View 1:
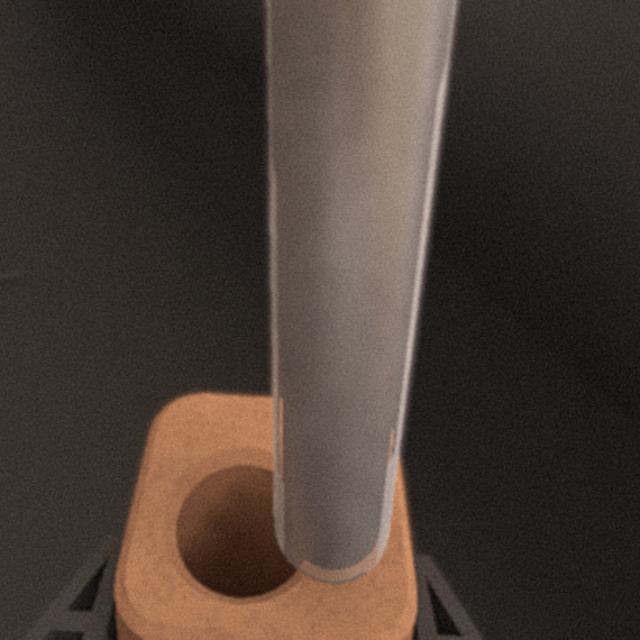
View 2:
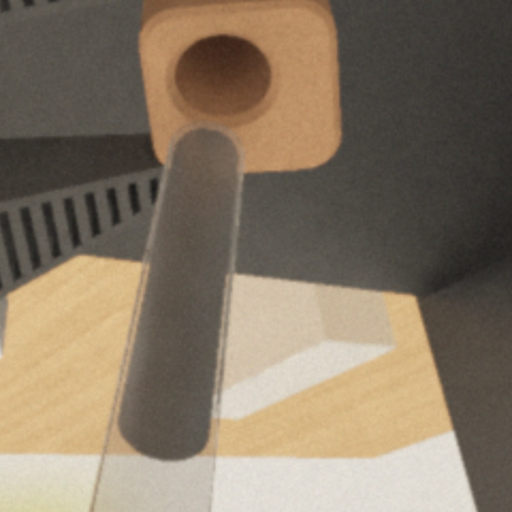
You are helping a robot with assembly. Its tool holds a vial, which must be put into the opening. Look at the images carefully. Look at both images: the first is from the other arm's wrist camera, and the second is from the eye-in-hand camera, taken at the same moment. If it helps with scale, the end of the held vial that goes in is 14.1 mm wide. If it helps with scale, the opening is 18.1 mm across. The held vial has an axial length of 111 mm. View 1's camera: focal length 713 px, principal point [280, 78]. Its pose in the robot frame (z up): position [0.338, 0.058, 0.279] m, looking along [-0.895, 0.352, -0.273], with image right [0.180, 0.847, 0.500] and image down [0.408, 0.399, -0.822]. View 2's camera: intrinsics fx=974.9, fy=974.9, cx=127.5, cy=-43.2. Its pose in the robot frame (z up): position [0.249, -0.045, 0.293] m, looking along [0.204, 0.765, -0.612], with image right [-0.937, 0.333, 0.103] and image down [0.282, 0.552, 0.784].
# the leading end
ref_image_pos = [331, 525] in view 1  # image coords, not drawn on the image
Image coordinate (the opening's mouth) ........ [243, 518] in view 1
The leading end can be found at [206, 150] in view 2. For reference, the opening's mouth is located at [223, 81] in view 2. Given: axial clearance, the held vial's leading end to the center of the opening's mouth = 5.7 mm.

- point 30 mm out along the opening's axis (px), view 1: [249, 346]
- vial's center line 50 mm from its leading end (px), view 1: [348, 210]
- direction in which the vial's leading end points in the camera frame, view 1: [0.00, 0.87, 0.49]
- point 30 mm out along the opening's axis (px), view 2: [227, 185]
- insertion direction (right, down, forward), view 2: [0.07, -0.43, 0.90]
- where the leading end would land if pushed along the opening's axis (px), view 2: [206, 132]
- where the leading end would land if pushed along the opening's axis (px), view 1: [328, 554]
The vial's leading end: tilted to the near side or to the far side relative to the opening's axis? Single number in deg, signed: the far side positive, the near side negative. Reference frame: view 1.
6
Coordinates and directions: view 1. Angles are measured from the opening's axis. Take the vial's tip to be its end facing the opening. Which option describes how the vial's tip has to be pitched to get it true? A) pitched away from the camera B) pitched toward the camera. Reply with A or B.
B
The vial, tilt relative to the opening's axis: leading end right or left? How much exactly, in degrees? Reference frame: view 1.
right, 2°
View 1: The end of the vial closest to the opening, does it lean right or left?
It leans right.
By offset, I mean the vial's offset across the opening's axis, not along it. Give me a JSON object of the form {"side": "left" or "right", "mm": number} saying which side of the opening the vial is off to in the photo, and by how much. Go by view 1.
{"side": "right", "mm": 11}
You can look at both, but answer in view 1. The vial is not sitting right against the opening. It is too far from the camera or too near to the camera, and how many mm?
Too near to the camera, by 4 mm.
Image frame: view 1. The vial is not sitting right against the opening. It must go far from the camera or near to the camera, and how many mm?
Far from the camera, by 4 mm.
